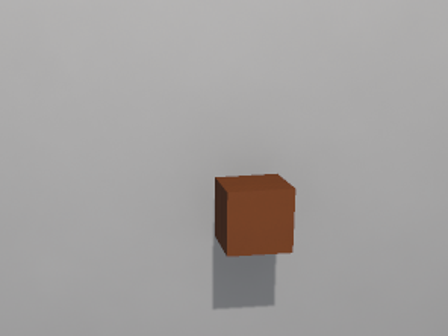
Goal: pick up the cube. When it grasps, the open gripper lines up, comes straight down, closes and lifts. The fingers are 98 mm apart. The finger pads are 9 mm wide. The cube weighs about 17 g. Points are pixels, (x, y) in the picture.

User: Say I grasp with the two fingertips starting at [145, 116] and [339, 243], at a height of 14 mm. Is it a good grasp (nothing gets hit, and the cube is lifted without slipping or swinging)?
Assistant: No
